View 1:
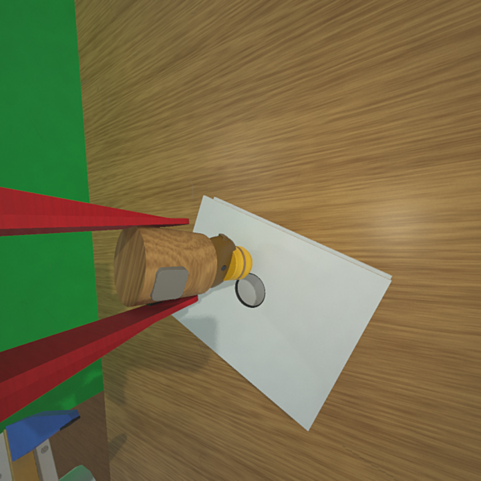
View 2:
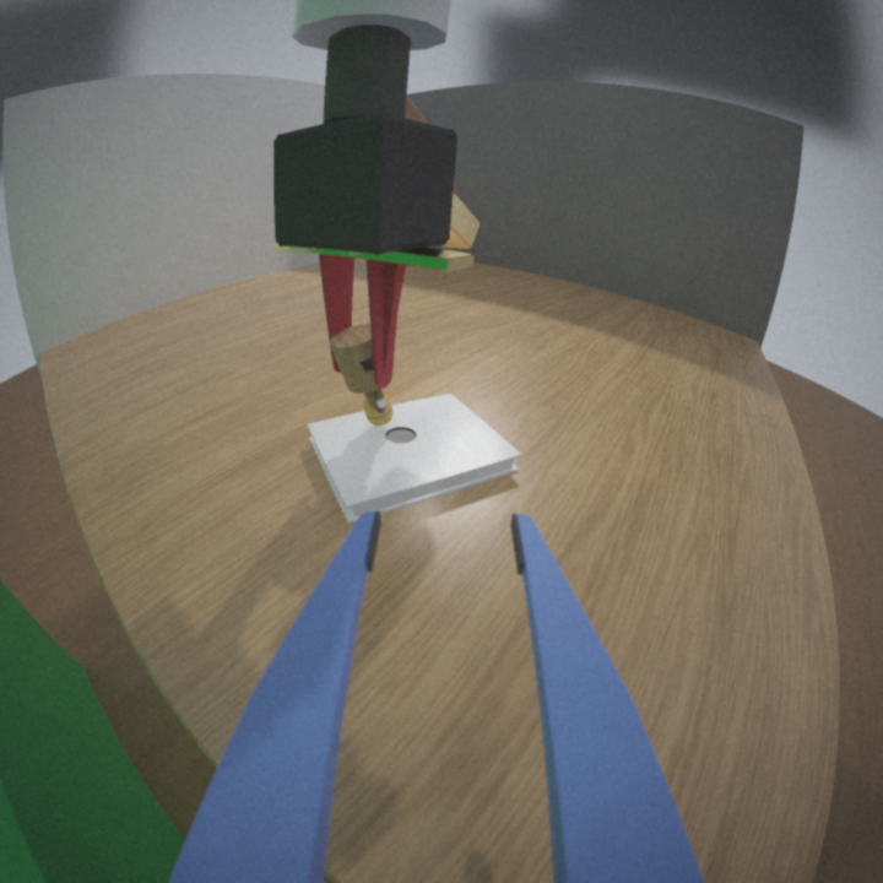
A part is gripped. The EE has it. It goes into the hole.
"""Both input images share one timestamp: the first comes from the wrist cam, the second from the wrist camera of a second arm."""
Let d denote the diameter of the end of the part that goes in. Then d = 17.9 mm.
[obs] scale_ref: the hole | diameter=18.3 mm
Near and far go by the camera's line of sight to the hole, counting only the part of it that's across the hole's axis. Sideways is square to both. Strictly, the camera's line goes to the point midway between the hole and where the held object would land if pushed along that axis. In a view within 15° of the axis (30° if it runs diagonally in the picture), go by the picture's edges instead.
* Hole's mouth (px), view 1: (249, 290)
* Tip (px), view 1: (242, 262)
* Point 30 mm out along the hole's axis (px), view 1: (216, 305)
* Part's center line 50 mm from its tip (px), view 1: (154, 264)
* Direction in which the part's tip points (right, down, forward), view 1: [0.71, 0.05, 0.71]
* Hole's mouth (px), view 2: (401, 434)
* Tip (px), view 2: (381, 419)
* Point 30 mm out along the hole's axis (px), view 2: (400, 391)
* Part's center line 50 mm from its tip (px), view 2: (360, 350)
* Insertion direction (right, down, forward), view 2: [-0.05, 0.82, 0.57]
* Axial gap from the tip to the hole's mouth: 5 mm
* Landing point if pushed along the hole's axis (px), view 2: (381, 426)
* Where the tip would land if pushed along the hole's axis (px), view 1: (247, 261)

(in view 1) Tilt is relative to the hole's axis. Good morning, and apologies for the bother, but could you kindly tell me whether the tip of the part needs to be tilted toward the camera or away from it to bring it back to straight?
Away

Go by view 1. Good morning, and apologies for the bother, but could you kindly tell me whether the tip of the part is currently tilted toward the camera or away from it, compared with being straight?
Toward

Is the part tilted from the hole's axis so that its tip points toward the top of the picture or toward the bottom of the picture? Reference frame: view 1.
Down

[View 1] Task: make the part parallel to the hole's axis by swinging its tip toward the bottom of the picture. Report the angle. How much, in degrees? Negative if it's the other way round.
-10.0

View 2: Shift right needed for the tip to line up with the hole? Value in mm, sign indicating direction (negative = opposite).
12

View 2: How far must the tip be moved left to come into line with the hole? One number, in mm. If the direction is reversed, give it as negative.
-12
